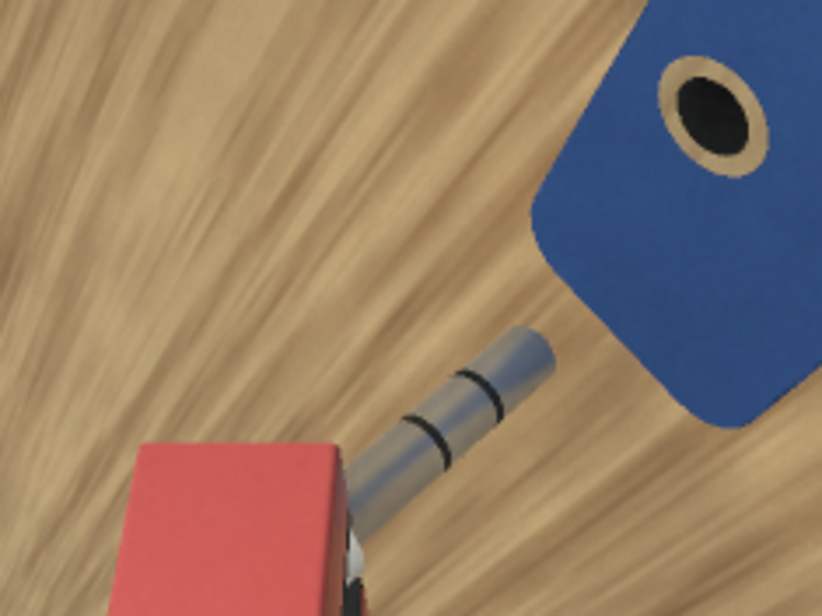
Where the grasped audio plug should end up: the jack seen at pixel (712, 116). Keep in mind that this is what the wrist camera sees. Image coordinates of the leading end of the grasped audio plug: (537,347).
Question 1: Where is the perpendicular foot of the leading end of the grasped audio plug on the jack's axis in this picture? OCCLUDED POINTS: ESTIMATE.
(660,154)
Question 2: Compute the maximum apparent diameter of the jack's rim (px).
90 px
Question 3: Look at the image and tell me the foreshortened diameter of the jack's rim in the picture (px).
60 px
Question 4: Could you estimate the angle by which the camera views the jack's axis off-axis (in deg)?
47°
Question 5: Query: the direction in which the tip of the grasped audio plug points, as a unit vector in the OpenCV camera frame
[0.65, -0.63, 0.42]
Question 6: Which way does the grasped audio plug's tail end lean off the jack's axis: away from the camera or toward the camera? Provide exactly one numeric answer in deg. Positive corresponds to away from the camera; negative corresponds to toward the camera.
-5
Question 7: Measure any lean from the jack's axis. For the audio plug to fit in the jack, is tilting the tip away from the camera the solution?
No
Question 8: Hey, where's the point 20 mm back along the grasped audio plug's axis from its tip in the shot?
(400,464)
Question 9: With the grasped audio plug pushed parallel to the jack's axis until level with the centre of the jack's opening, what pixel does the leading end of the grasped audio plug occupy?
(581,310)
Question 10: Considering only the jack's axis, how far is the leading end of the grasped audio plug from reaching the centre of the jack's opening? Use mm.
6.8 mm
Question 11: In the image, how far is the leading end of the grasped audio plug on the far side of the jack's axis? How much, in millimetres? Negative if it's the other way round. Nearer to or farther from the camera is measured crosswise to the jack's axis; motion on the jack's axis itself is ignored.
33.2
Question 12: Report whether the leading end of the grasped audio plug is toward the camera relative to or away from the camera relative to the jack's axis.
away
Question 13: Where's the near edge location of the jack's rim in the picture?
(736,97)
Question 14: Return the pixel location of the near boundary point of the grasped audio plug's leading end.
(547,339)
